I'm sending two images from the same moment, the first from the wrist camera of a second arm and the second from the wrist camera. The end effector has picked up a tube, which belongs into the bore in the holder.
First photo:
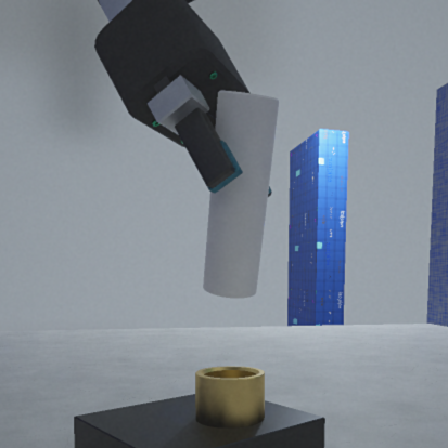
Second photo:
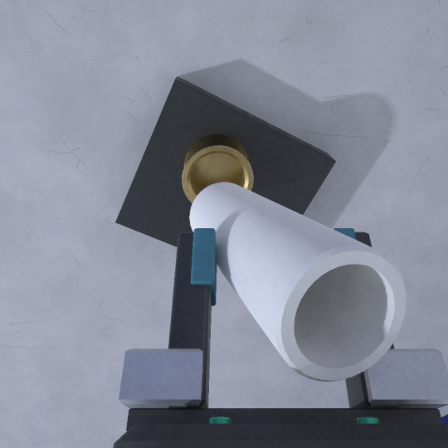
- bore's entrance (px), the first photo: [230, 372]
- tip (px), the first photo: [229, 289]
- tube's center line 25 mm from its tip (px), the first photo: [233, 251]
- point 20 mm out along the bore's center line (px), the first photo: [230, 342]
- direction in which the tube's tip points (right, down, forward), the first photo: [-0.12, 0.92, 0.36]
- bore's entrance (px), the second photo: [217, 181]
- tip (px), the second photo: [223, 216]
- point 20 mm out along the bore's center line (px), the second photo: [218, 192]
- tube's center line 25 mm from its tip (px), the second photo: [236, 227]
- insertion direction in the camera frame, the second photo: [-0.06, -0.43, 0.90]
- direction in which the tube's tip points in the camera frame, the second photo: [-0.27, -0.22, 0.94]
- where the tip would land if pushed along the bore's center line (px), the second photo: [219, 180]
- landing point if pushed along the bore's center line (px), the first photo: [229, 372]

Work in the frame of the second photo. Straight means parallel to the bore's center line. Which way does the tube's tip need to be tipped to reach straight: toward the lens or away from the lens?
Toward the lens, by 11°.

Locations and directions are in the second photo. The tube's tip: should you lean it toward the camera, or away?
toward

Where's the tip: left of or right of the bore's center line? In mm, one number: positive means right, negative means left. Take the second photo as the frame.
1.2

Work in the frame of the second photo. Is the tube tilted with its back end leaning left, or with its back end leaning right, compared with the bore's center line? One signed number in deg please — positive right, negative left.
13

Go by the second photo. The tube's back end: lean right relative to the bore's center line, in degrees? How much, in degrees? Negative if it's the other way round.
13
